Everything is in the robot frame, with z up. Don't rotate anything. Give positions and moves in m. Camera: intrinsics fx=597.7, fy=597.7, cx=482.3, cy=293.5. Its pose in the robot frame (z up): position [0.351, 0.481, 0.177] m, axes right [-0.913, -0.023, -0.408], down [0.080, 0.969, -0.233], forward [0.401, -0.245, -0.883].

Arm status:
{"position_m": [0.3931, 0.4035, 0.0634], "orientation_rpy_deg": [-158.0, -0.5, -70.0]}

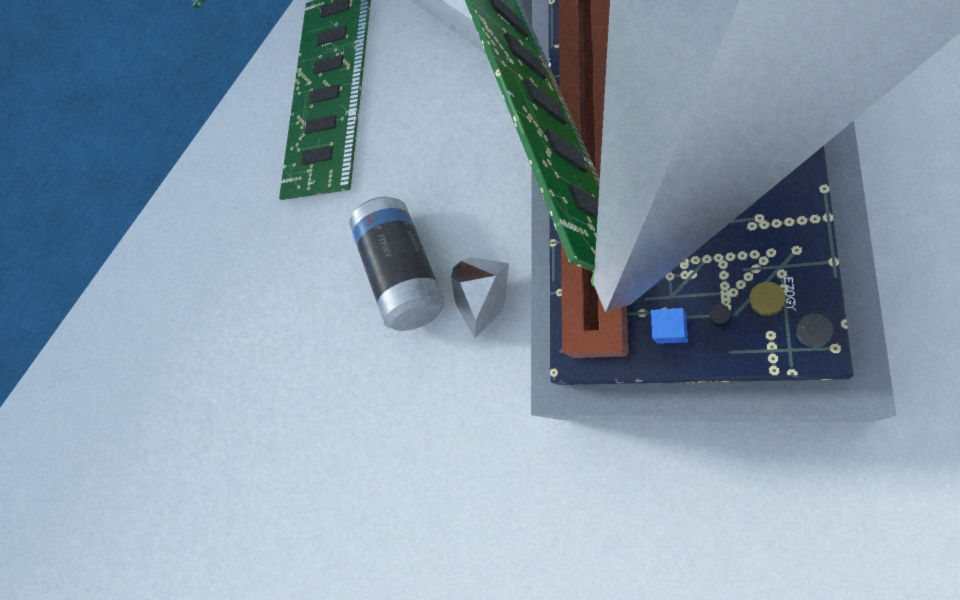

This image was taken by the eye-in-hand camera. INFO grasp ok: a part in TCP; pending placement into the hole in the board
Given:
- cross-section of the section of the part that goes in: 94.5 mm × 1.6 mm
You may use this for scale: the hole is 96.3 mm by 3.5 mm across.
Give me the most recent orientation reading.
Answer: [-158.0, -0.5, -70.0]
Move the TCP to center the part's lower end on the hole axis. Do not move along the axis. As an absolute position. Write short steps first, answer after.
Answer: Now at [0.3931, 0.4035, 0.0634]
Move by [-0.0036, 0.0050, 0.0000]
x: 0.3931 - 0.0036 = 0.3895
y: 0.4035 + 0.0050 = 0.4085
z: 0.0634 + 0.0000 = 0.0634
So: [0.3895, 0.4085, 0.0634]
